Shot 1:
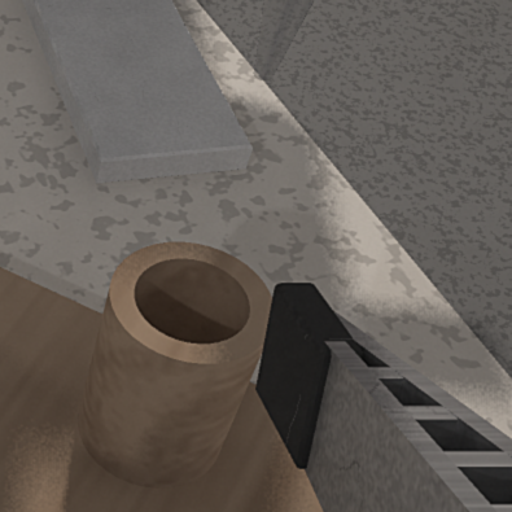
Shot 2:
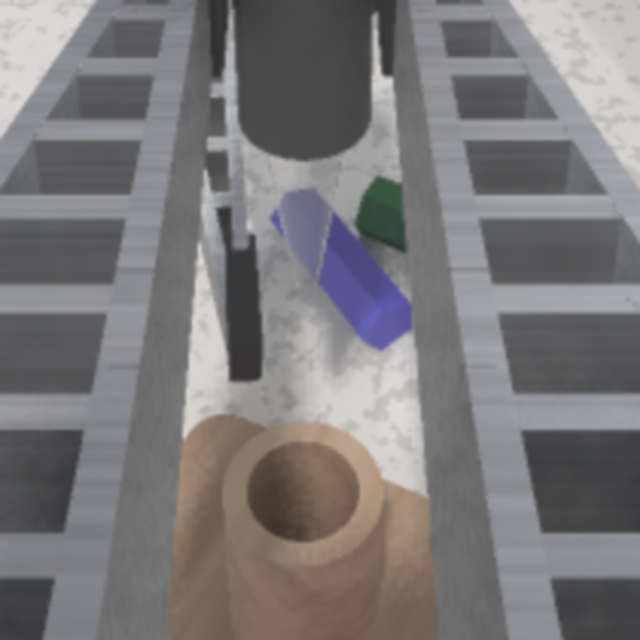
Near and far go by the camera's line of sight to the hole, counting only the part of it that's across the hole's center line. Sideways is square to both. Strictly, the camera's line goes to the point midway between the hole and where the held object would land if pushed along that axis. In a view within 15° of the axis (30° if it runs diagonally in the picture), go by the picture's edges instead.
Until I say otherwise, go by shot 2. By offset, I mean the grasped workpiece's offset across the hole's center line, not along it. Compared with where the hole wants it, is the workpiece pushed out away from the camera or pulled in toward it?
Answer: Pushed out
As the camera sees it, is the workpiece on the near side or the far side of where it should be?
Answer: the far side
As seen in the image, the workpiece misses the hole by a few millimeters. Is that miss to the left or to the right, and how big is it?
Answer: To the right, 0.9 mm
